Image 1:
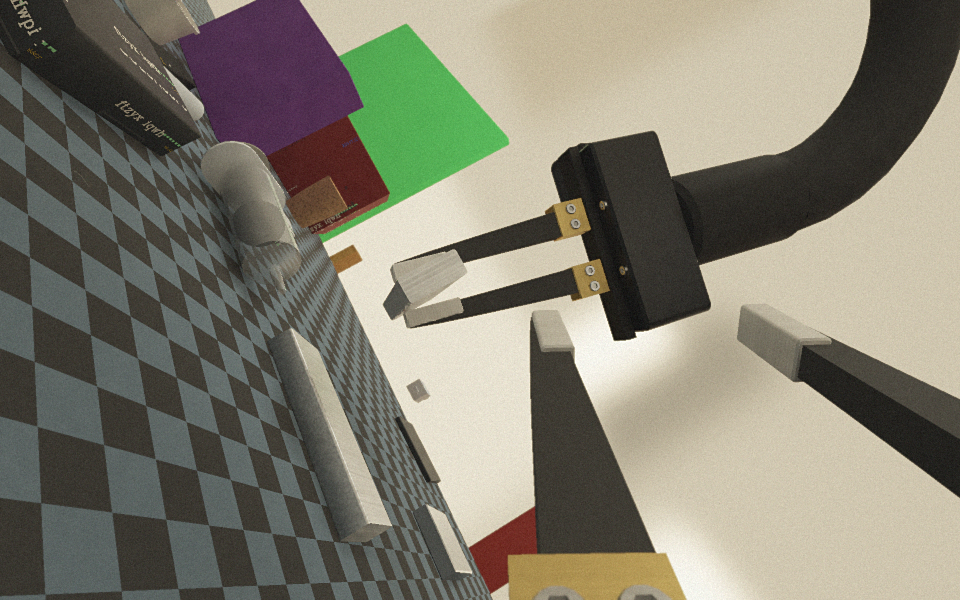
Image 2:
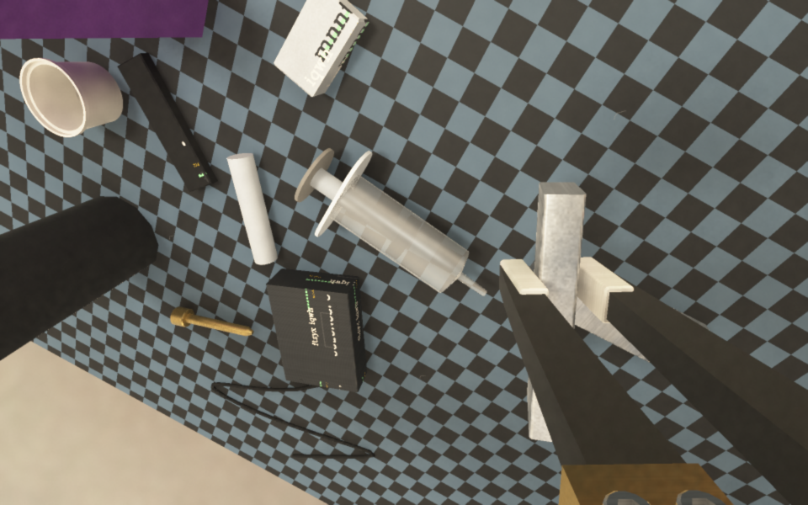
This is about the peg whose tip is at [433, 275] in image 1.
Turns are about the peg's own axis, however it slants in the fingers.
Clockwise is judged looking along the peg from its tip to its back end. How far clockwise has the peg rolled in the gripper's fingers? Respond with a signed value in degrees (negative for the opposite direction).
-13.4

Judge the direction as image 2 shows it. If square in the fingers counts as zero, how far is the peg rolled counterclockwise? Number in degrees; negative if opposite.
-13.4

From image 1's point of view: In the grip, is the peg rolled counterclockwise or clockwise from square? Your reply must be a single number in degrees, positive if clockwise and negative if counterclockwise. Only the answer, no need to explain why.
-13.4
